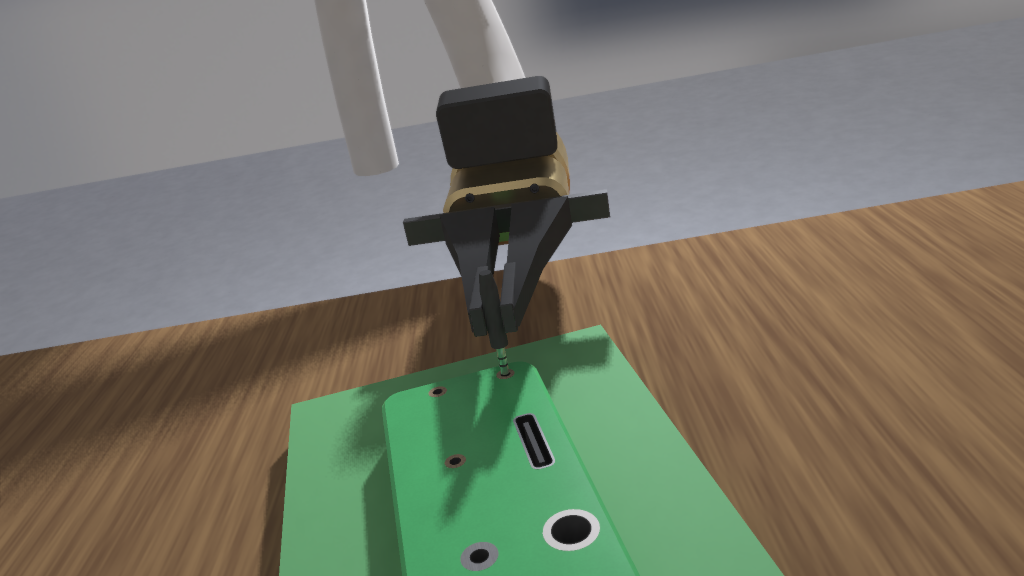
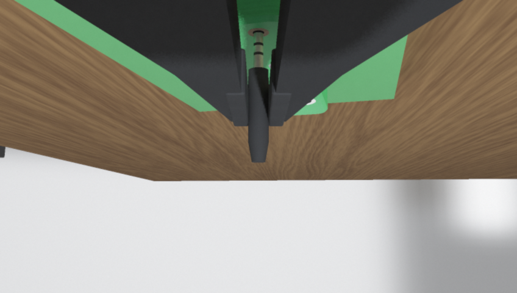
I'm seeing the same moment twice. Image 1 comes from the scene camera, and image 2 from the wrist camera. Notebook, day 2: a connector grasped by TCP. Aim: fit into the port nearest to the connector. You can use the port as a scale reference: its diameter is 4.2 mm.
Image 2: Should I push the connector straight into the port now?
Yes. It's lined up and straight, so slide it straight in.
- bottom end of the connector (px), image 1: (505, 373)
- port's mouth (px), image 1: (505, 374)
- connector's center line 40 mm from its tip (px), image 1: (488, 287)
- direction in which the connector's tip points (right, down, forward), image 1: [0.17, 0.89, 0.43]
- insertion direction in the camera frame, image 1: [0.17, 0.89, 0.43]
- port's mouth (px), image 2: (258, 32)
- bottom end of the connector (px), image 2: (258, 32)
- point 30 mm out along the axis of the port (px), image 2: (258, 114)
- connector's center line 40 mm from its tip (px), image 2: (258, 143)
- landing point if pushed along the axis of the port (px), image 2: (258, 32)
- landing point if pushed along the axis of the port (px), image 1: (505, 373)
